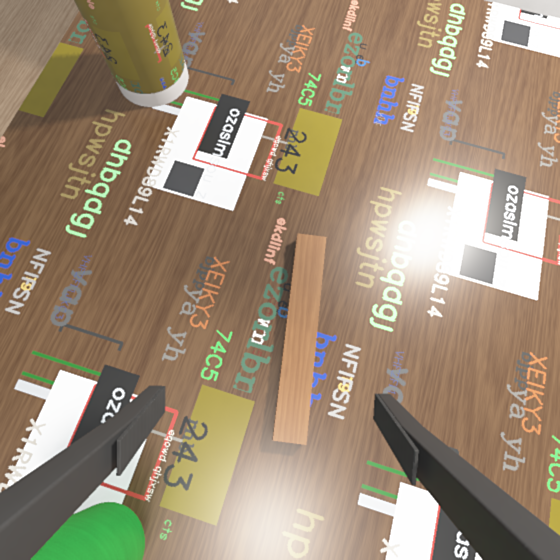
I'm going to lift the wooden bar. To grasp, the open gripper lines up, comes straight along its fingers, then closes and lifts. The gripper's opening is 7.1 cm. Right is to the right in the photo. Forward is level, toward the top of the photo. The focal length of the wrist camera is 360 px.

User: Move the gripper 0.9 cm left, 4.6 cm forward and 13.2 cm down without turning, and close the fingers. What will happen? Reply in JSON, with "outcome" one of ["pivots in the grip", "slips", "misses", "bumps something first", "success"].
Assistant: {"outcome": "bumps something first"}
